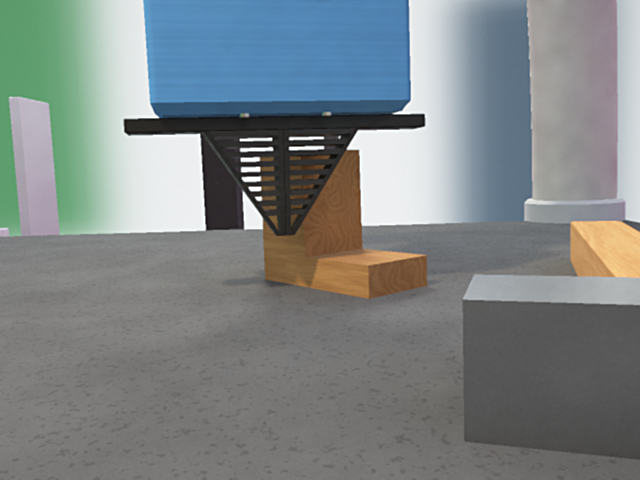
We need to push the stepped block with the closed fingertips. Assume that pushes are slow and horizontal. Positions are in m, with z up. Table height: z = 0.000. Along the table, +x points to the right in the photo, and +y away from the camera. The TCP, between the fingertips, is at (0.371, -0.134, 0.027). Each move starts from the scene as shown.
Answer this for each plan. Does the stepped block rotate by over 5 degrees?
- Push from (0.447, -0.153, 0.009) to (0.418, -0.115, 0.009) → Yes.
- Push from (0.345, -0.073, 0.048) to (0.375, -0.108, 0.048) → Yes.
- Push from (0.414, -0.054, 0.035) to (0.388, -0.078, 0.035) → Yes.
